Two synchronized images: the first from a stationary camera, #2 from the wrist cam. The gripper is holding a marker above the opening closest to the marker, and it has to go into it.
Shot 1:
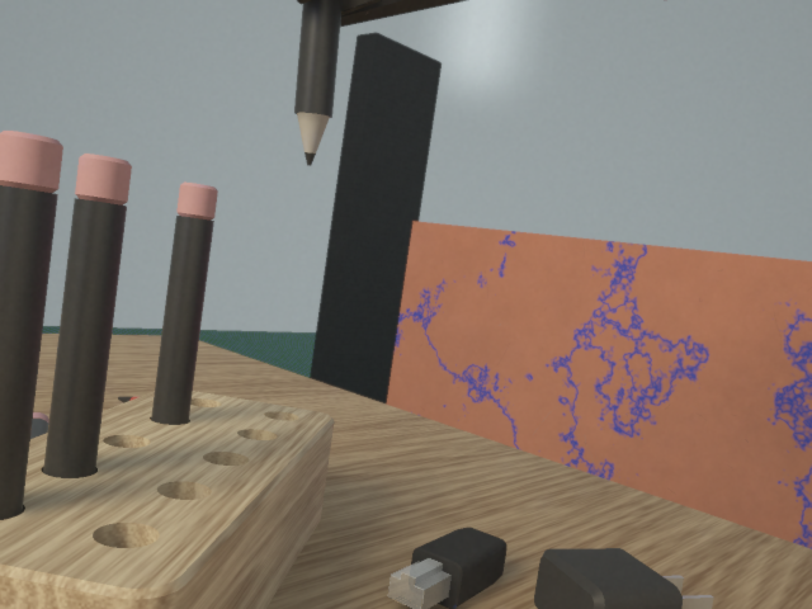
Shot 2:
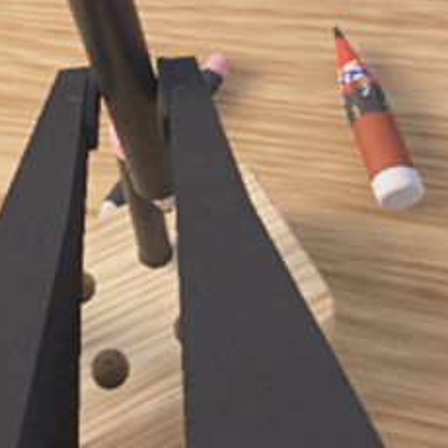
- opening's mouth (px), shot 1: [257, 434]
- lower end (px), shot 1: [309, 165]
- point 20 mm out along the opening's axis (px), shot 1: [265, 372]
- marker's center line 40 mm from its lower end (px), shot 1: [320, 28]
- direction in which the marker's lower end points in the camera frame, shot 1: [-0.10, 0.99, 0.13]
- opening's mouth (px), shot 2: [192, 328]
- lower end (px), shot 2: [169, 211]
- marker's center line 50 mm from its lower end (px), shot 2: [127, 82]
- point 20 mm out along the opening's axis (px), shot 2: [188, 301]
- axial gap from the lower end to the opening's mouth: 85 mm
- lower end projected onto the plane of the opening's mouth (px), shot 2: [192, 348]
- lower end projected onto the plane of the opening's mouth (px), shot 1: [271, 439]
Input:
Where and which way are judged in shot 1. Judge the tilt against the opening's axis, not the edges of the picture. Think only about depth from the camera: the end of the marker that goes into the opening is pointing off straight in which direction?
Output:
Away from the camera
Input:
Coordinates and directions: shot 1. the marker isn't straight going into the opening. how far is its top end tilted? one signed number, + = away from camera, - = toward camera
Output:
-3°
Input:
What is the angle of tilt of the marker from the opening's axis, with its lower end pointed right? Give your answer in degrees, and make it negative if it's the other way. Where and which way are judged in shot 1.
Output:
3
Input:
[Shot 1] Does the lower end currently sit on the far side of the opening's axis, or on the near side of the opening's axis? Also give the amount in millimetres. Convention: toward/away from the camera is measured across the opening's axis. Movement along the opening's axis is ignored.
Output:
near side, 4 mm
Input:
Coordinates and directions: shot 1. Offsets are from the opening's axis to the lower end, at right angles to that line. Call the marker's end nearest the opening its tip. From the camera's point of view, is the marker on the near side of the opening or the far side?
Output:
The near side.
